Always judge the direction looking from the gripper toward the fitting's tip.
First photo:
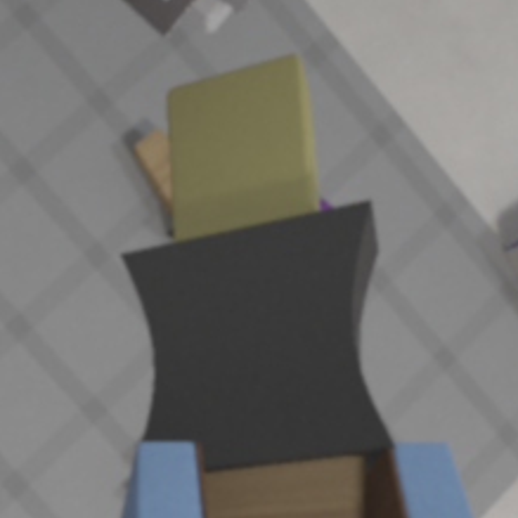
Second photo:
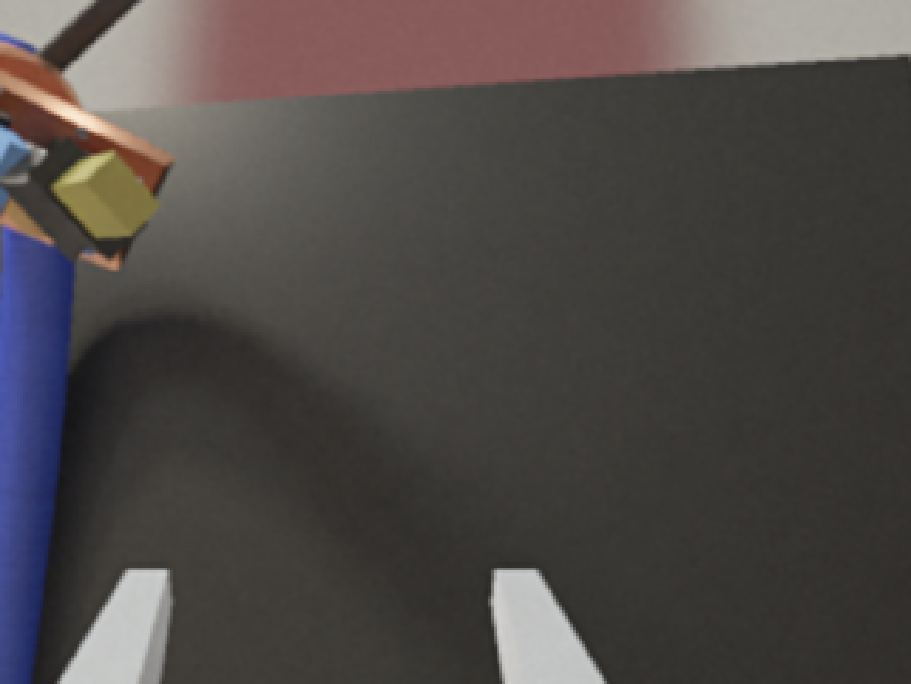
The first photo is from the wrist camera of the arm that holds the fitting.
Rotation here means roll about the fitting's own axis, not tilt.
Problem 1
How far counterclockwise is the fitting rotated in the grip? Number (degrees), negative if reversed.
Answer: 24

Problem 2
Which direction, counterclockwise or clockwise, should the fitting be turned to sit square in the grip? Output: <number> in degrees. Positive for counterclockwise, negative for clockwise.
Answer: -24

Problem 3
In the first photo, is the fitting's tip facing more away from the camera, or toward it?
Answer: away

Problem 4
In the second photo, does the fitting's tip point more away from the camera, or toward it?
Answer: toward
